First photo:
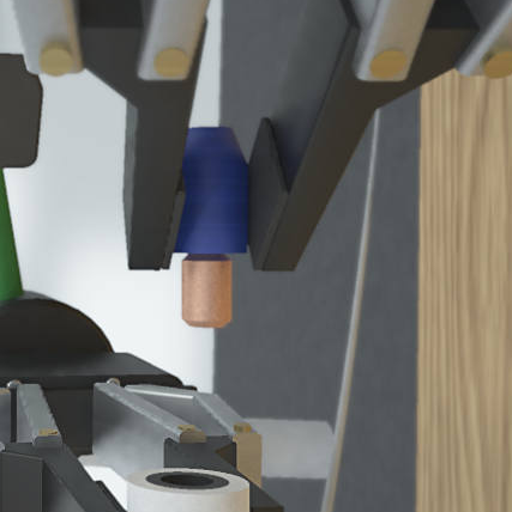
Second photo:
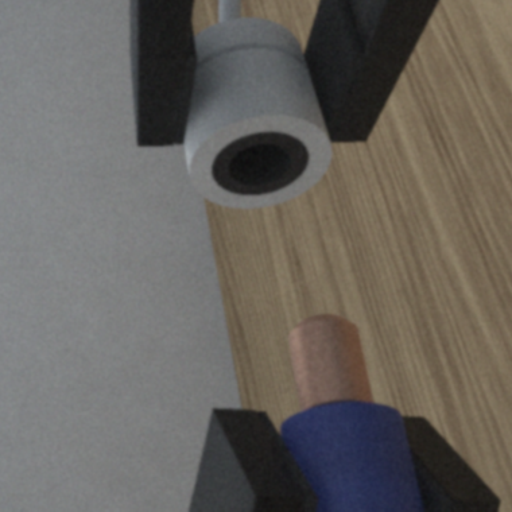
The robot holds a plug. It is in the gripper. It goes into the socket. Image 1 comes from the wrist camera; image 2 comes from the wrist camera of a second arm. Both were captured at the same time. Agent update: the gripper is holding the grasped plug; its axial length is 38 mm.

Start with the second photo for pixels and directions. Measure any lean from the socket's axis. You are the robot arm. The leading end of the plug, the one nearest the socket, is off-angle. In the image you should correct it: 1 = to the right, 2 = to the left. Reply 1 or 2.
2
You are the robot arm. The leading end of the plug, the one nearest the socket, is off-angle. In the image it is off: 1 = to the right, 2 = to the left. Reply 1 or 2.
1
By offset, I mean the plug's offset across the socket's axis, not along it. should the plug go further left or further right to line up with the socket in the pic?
further left
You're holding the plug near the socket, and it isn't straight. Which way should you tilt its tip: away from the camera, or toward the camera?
away
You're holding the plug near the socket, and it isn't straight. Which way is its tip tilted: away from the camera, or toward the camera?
toward
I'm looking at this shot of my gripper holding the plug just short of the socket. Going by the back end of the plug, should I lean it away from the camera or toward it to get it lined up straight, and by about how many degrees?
Toward the camera, 4°
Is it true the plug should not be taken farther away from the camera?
Yes
